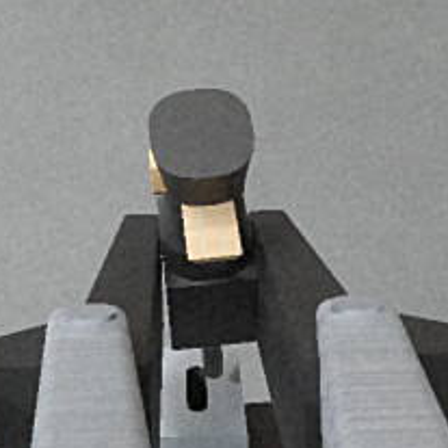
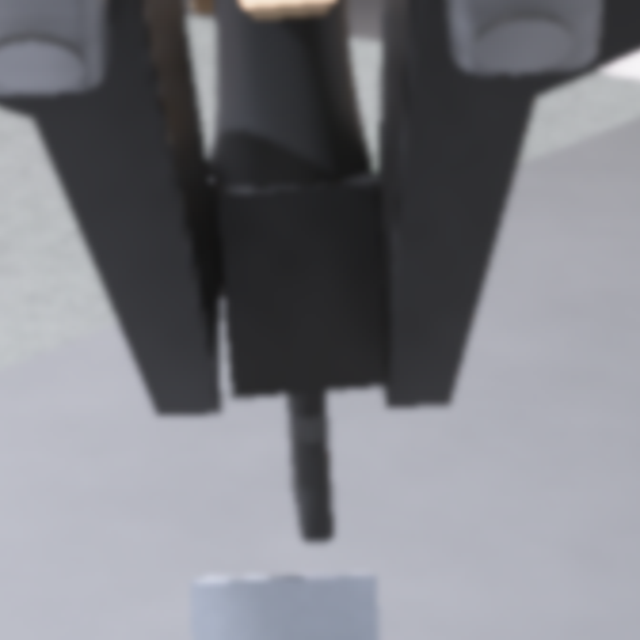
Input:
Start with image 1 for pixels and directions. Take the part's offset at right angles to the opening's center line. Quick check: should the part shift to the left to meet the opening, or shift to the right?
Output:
It should shift to the left.
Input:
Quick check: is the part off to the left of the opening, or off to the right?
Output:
It's off to the right.
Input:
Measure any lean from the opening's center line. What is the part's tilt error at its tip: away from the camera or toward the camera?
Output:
The tip is off by 27° away from the camera.
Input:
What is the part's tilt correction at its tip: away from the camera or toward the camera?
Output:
The tip needs 27° toward the camera.
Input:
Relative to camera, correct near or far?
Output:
Near
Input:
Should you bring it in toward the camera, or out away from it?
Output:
In toward the camera
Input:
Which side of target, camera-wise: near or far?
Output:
Far.
